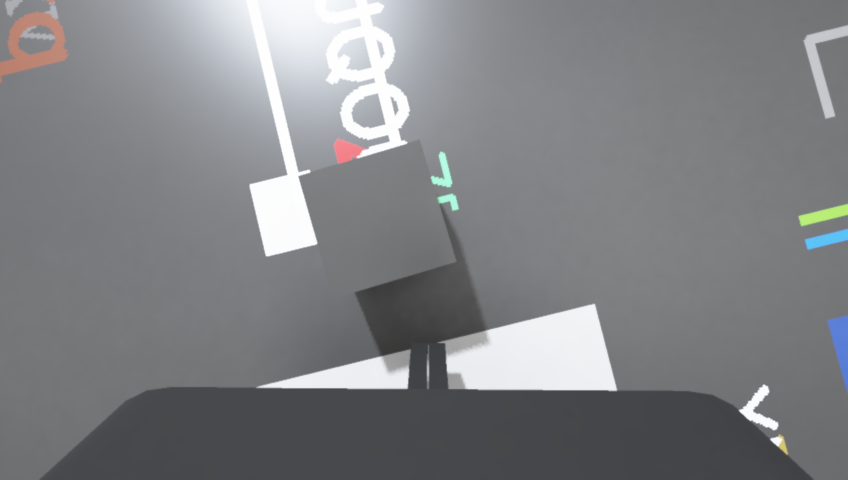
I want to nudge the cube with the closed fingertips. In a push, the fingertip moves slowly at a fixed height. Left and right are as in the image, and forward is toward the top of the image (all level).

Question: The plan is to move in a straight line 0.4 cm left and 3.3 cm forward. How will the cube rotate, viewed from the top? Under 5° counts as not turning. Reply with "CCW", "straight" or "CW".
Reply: CCW

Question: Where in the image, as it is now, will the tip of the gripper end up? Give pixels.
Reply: (414, 252)

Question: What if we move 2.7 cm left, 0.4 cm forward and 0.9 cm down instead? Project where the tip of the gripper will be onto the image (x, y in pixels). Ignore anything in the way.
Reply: (336, 353)

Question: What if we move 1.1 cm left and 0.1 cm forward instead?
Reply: (387, 371)
